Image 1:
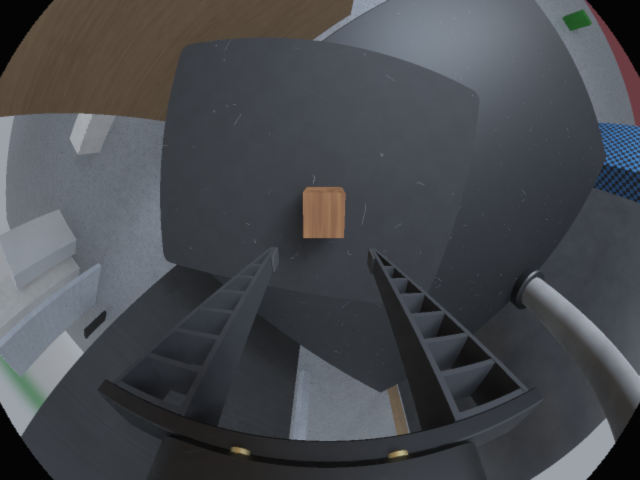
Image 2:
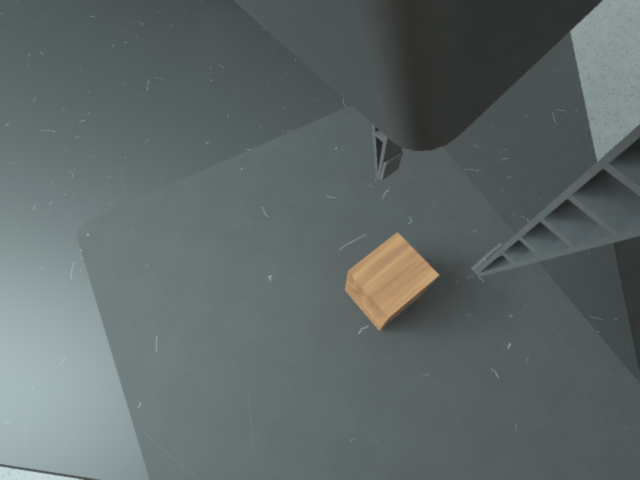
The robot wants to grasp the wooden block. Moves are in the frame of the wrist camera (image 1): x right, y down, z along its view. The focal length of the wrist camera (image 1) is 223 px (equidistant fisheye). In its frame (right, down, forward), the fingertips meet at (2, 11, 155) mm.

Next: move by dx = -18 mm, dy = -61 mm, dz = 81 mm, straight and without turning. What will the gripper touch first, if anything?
The wooden block

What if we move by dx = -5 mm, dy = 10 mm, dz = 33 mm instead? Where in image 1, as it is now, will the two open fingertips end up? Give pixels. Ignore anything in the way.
(280, 263) and (354, 265)

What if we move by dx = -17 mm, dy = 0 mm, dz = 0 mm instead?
(255, 254) and (343, 256)

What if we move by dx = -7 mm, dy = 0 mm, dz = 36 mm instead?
(278, 252) and (351, 253)

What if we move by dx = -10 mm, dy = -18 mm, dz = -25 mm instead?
(255, 227) and (360, 228)
